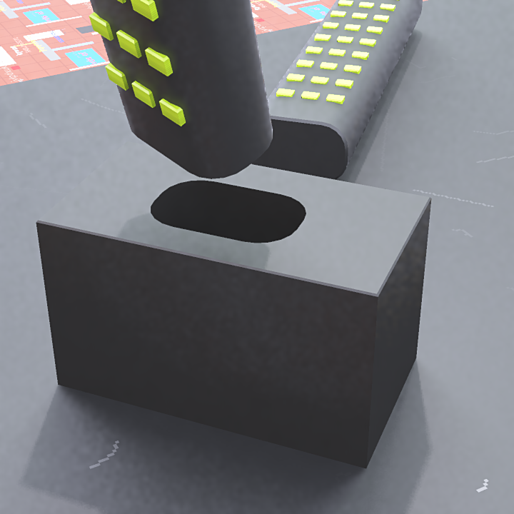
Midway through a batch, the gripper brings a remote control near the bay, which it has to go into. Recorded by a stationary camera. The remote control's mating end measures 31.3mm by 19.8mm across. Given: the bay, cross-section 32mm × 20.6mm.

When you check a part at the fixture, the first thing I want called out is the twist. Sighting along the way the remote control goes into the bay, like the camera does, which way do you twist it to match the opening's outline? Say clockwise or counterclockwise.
counterclockwise
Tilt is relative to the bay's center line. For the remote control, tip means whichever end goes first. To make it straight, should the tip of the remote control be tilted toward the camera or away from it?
The tip should be tilted 18° toward the camera.
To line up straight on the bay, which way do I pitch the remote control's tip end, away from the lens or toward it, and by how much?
Toward the lens, 18°
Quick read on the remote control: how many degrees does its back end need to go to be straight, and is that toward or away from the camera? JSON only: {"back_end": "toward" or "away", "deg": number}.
{"back_end": "away", "deg": 18}
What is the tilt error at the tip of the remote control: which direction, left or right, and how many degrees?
Right, 8°
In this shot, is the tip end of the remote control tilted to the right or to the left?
It's tilted to the right.
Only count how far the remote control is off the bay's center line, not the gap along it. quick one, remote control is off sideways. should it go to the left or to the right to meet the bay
to the right
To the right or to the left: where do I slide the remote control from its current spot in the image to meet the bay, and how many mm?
To the right, 5.2 mm
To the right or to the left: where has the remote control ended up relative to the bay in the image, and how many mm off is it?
To the left, 5.2 mm
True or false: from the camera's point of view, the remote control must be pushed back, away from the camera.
False
